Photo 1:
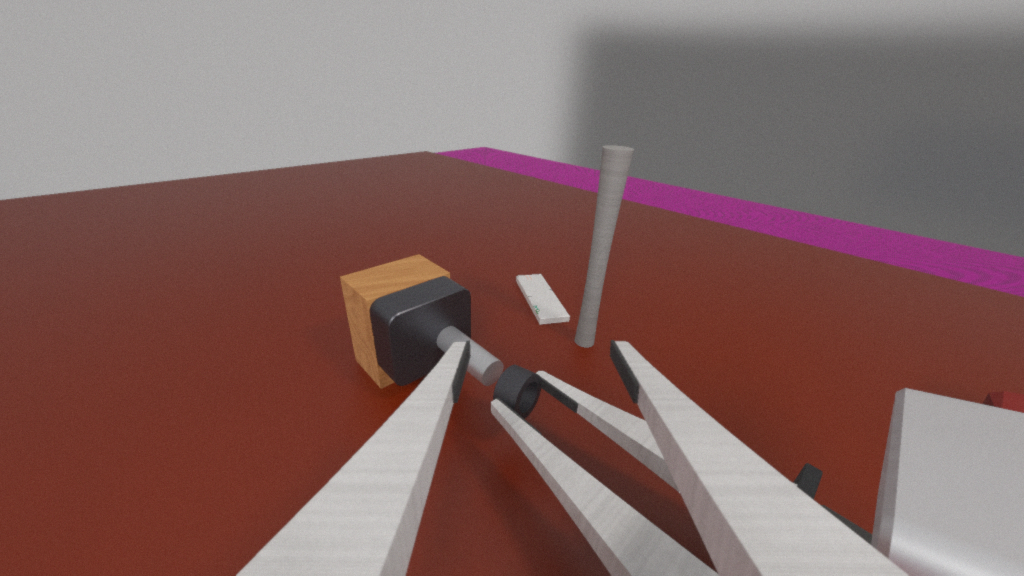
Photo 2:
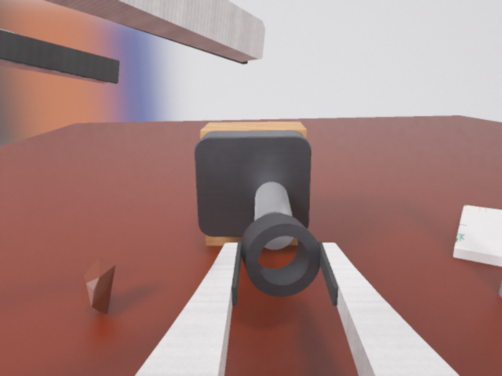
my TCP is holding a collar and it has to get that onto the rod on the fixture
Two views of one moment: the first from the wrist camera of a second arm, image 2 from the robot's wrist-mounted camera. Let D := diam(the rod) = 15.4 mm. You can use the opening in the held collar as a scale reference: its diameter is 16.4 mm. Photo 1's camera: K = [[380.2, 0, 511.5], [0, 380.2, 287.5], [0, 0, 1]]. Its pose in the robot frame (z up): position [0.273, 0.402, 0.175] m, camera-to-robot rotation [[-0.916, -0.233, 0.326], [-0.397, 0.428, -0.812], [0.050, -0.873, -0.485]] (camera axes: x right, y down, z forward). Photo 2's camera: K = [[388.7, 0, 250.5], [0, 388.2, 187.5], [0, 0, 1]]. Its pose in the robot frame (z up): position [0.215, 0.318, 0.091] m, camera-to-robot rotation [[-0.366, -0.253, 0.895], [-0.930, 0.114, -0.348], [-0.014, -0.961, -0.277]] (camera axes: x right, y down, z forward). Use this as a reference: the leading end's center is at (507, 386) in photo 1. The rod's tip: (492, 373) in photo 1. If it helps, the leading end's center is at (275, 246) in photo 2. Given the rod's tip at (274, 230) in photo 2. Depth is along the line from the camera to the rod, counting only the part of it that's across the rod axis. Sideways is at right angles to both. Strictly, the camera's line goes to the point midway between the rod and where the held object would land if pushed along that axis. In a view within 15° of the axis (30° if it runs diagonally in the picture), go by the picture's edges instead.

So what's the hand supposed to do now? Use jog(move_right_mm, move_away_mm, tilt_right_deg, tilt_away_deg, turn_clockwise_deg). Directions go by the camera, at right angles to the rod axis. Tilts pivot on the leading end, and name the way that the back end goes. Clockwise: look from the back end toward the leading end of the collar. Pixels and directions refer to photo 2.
jog(0.3, -1.2, -10, 4, 0)
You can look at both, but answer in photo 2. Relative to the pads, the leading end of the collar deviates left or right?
Left
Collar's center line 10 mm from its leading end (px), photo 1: (523, 394)
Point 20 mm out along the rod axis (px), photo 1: (519, 393)
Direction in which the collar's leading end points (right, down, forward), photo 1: [-0.81, -0.25, 0.54]
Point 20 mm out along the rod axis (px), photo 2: (276, 254)
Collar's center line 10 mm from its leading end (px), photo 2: (281, 257)
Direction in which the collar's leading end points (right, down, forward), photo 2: [-0.15, -0.19, 0.97]
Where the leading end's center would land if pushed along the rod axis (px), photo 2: (273, 233)
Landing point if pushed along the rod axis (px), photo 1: (492, 375)
